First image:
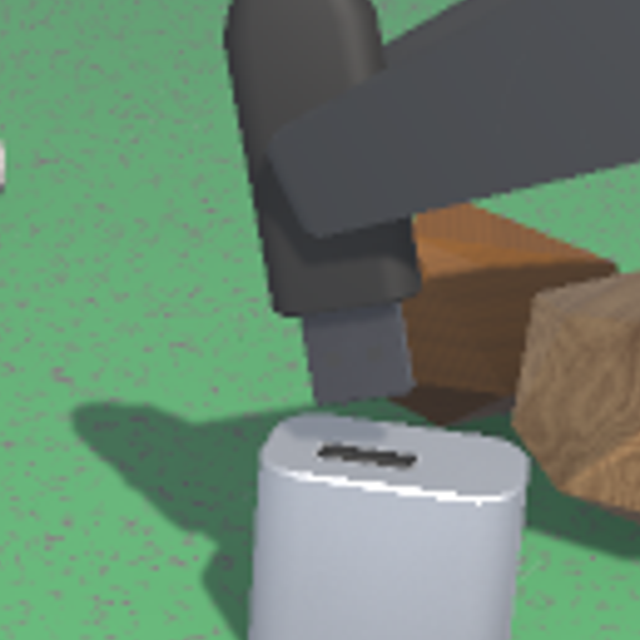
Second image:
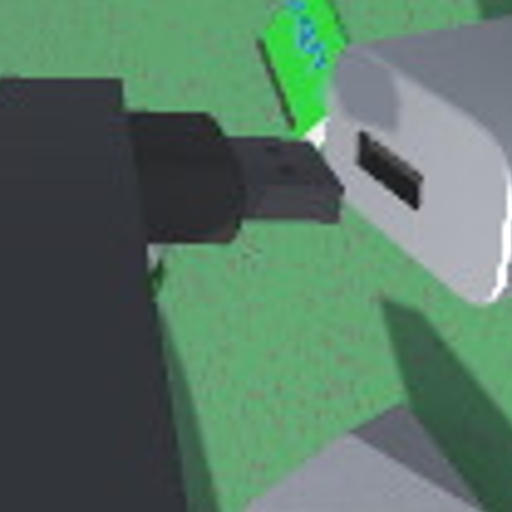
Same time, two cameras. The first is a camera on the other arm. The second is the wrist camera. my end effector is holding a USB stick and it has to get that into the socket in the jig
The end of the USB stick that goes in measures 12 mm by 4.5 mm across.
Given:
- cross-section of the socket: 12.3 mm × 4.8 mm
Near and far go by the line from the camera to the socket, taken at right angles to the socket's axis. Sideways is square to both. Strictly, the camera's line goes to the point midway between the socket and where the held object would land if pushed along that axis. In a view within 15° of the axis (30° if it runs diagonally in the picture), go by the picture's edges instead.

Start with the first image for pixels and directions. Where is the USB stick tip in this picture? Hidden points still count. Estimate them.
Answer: (364, 396)
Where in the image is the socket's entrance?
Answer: (367, 456)
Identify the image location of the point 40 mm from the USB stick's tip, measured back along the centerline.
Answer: (308, 75)
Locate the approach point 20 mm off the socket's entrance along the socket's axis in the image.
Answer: (379, 306)
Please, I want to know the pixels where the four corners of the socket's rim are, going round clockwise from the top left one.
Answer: (322, 442), (418, 455), (412, 470), (315, 456)
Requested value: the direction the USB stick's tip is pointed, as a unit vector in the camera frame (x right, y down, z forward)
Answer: [0.16, 0.96, 0.25]
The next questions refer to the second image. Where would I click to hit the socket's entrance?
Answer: (388, 169)
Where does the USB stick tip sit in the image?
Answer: (324, 179)
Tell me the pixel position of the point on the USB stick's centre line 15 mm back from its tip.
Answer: (195, 176)
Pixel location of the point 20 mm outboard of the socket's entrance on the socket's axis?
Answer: (236, 204)
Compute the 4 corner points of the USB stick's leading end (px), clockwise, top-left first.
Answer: (310, 137), (345, 186), (339, 224), (305, 173)
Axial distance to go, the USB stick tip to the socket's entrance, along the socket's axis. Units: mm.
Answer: 8 mm
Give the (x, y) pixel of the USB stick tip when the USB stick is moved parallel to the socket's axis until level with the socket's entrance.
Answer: (383, 166)
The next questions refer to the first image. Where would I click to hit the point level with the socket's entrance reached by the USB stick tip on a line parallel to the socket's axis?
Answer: (359, 455)
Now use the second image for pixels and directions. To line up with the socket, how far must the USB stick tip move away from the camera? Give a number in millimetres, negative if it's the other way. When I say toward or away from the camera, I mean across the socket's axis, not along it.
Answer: -1
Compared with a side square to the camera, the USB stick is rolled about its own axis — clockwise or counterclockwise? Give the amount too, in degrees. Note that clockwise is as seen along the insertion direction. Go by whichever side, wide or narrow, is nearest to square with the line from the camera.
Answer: clockwise, 26 degrees
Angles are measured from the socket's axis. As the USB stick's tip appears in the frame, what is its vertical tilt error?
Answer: Tip tilted down
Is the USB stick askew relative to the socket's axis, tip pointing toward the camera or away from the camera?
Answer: toward
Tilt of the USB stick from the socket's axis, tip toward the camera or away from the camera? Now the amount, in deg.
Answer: toward, 10 degrees
